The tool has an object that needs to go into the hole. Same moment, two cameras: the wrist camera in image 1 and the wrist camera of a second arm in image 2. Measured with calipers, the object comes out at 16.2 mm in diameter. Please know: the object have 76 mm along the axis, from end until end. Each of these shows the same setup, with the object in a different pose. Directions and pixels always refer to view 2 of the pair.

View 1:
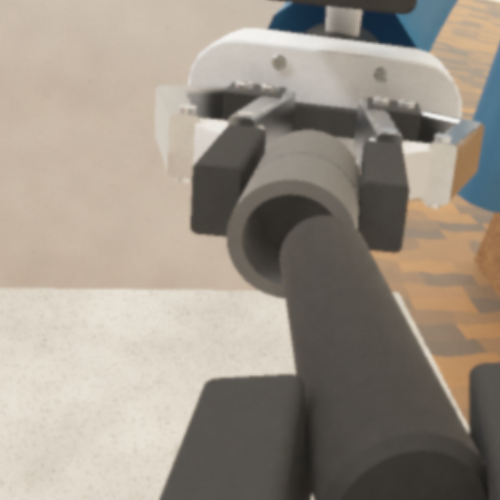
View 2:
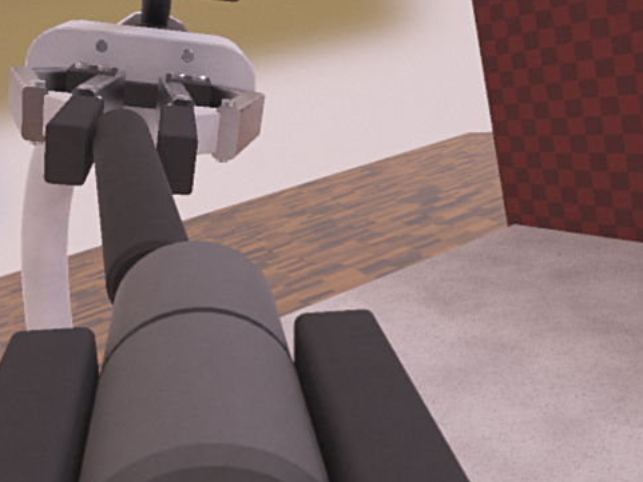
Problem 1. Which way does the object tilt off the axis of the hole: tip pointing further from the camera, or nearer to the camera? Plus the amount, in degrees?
5° further
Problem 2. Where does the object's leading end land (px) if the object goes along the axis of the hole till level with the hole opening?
(152, 310)
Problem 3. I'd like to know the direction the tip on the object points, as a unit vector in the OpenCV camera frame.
[0.22, 0.39, -0.89]
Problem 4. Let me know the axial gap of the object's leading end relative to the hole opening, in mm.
8

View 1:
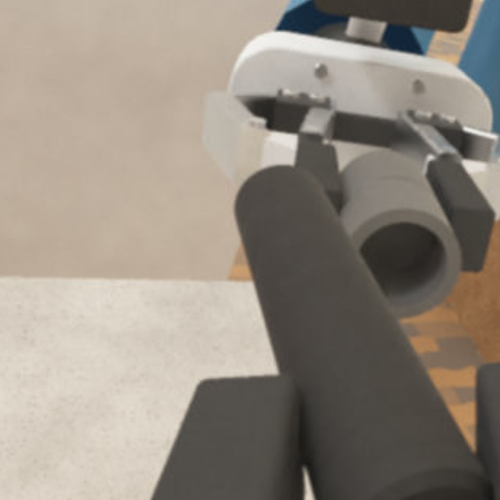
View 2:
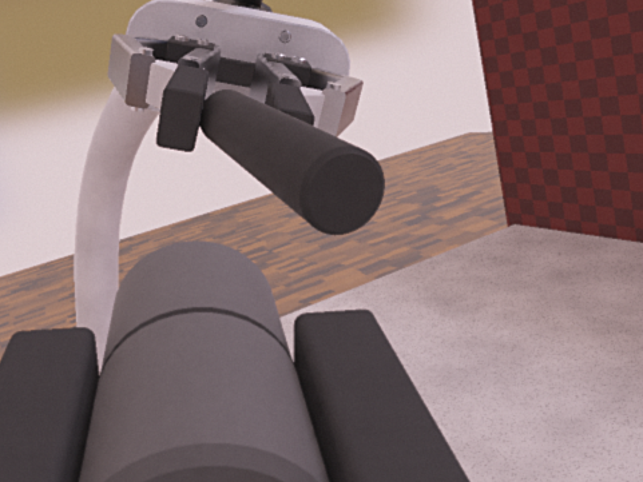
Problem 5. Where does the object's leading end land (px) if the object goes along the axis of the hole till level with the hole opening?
(366, 219)
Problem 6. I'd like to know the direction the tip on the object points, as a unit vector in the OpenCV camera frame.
[0.27, 0.26, -0.93]
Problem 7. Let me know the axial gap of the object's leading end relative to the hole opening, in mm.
12

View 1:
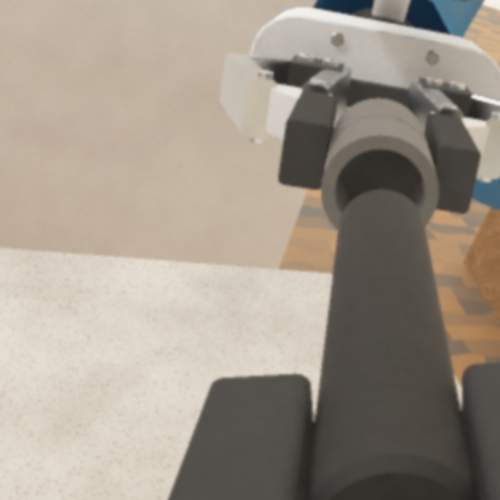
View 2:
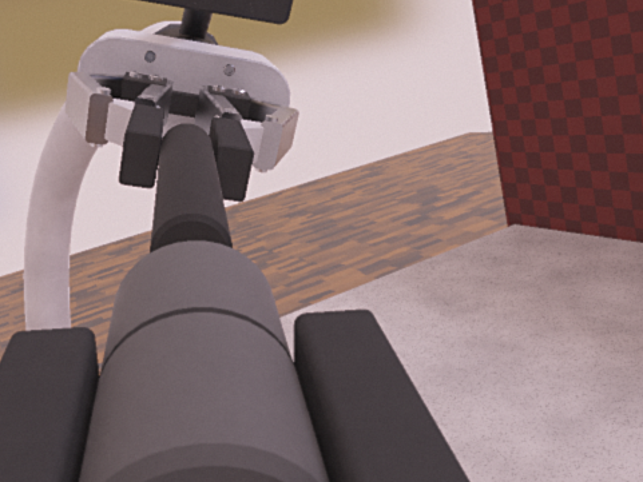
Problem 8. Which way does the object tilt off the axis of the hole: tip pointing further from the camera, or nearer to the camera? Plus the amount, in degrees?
0°
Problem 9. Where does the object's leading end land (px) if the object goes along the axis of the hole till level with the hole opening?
(194, 314)
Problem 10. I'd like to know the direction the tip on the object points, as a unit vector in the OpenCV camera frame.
[0.07, 0.31, -0.95]
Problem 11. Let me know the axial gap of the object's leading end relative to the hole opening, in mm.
22

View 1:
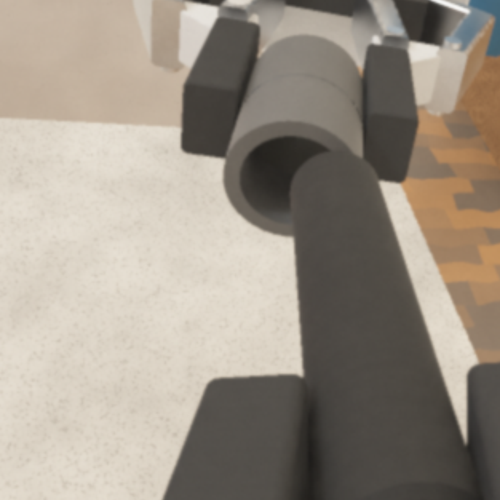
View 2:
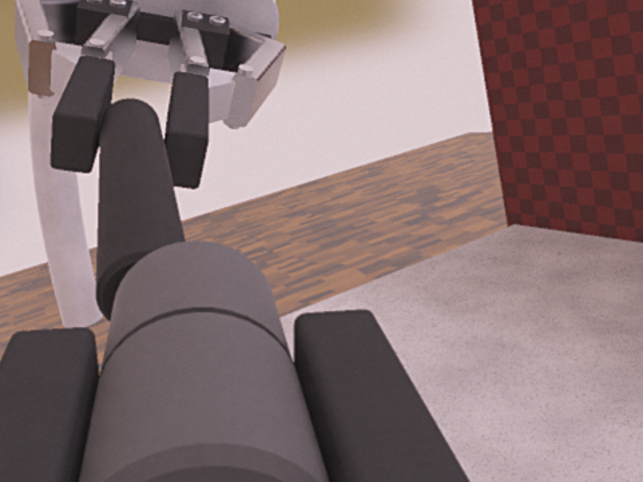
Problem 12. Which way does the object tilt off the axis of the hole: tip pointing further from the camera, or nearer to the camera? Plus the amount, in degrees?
8° further
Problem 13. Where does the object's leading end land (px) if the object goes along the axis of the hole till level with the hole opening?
(145, 307)
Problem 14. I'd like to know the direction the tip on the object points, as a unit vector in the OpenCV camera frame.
[0.17, 0.44, -0.88]
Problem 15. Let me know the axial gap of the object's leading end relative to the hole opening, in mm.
3

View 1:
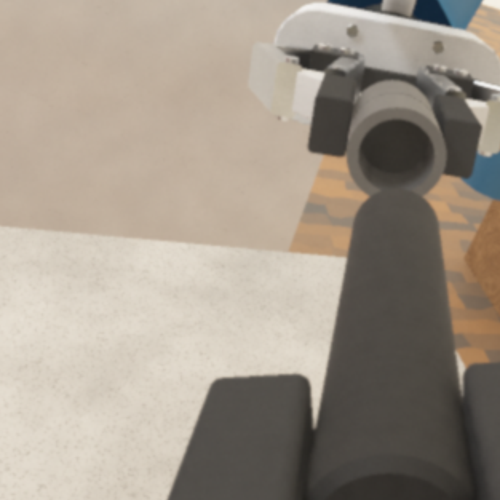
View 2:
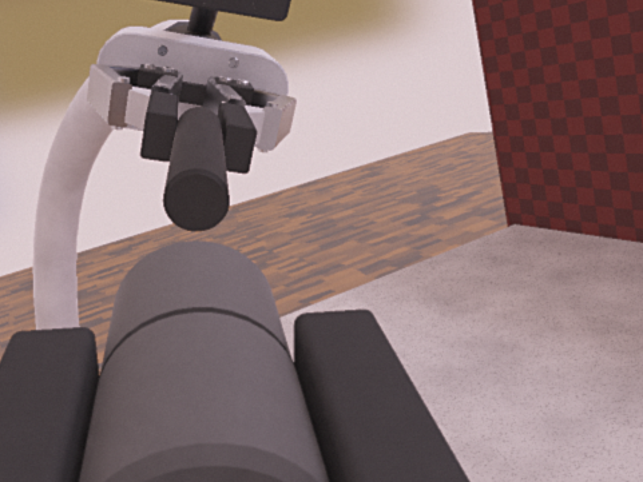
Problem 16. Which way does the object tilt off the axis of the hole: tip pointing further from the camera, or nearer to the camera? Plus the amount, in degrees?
1° nearer
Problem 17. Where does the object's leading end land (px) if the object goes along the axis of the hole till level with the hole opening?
(205, 315)
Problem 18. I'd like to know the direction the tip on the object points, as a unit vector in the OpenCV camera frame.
[0.03, 0.30, -0.95]
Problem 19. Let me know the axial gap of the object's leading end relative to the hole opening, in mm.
51
